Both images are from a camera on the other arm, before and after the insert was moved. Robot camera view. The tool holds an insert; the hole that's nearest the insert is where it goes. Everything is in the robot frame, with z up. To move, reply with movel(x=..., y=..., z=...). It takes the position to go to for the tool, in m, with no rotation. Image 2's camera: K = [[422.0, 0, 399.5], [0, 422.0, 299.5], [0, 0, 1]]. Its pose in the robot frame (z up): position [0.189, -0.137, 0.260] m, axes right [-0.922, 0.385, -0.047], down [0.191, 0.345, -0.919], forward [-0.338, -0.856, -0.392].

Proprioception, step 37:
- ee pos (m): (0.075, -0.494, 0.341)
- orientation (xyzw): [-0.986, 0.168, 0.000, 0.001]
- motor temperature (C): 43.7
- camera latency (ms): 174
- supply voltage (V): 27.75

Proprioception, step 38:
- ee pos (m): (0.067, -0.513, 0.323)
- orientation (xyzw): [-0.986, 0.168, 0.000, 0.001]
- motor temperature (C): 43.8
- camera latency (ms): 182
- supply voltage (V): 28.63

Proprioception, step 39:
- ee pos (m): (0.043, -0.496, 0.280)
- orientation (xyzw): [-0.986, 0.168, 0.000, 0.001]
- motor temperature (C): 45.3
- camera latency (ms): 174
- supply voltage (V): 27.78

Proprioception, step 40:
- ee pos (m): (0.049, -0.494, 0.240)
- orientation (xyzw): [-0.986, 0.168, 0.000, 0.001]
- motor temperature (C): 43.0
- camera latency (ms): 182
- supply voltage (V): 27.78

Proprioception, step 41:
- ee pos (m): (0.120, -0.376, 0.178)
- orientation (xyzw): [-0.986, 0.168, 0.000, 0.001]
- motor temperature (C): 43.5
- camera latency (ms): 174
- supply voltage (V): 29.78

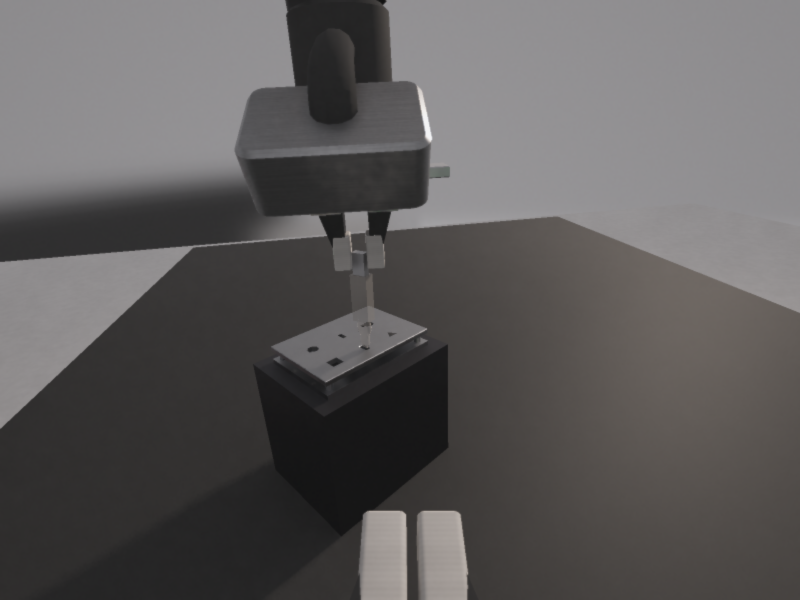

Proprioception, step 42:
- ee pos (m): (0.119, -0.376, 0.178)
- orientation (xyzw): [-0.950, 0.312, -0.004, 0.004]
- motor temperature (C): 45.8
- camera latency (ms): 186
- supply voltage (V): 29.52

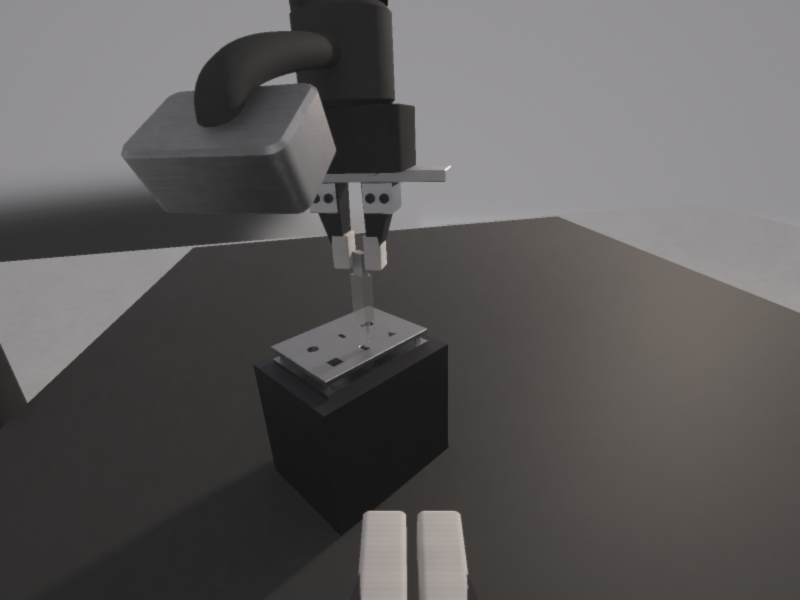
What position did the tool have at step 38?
(0.067, -0.513, 0.323)

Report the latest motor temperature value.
45.8 C

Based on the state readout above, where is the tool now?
(0.119, -0.376, 0.178)
